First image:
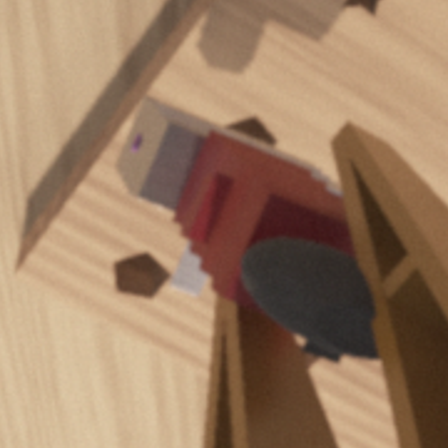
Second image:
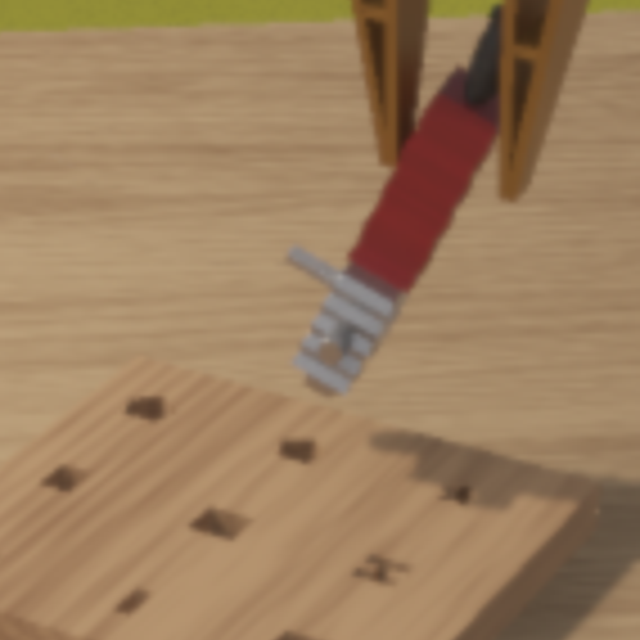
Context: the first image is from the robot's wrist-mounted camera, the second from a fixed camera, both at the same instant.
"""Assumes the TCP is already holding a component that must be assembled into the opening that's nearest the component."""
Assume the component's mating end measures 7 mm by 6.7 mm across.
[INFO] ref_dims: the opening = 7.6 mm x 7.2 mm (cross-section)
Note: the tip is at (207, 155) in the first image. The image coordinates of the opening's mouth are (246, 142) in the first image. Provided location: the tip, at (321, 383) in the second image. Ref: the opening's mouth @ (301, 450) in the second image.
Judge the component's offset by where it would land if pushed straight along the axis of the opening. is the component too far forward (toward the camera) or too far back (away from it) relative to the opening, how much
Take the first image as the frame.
too far forward, 3.1 mm

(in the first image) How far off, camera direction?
3.1 mm too close to the camera.

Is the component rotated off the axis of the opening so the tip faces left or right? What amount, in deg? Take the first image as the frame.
left, 10°

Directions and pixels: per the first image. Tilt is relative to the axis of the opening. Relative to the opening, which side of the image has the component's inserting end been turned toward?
Left

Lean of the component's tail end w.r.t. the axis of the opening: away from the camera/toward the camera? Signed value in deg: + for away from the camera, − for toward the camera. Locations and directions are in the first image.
-20

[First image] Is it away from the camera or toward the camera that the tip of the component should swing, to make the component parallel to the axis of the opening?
toward
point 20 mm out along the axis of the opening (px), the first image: (252, 234)
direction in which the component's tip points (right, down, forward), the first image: [-0.06, -0.28, 0.96]
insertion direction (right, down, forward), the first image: [0.08, -0.60, 0.80]
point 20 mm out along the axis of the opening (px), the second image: (310, 320)
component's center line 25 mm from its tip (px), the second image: (398, 241)
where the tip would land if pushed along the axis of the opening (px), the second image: (318, 434)
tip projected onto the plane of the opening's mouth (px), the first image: (206, 121)

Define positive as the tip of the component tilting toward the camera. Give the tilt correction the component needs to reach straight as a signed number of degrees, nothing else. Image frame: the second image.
6

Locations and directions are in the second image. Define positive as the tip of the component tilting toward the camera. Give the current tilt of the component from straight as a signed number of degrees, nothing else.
-6
